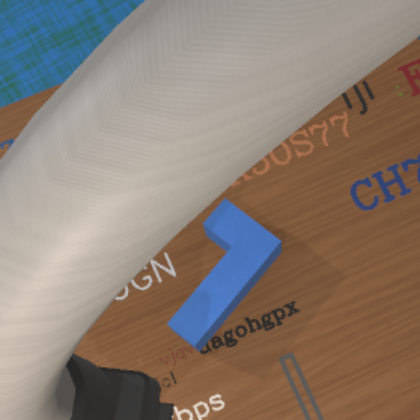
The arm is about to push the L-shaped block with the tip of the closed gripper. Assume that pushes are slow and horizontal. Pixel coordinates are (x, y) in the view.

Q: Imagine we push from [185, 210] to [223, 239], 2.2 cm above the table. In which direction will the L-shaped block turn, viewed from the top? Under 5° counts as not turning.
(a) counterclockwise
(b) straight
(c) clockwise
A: c
